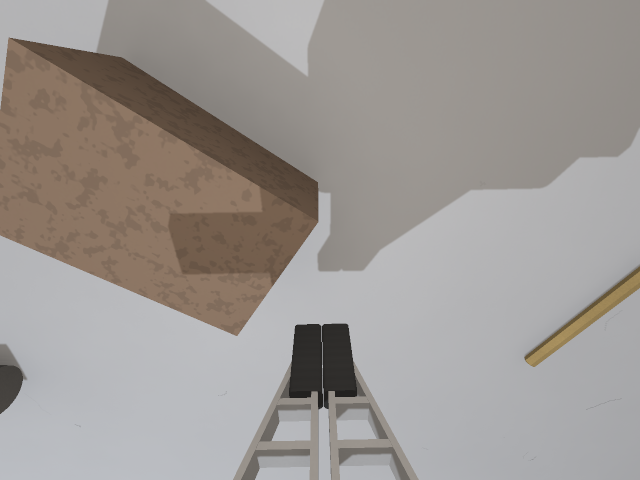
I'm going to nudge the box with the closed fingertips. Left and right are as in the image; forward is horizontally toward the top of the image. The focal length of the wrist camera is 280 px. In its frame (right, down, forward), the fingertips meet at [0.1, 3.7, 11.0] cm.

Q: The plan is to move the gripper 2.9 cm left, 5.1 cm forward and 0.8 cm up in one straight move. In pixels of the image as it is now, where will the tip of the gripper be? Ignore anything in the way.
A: [221, 224]

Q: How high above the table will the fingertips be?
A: 3.5 cm

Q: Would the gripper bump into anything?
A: Yes

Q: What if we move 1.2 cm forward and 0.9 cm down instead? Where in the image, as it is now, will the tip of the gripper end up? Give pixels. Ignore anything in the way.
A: [321, 293]

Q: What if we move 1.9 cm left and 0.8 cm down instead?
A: [275, 318]

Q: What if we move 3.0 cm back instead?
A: [321, 382]
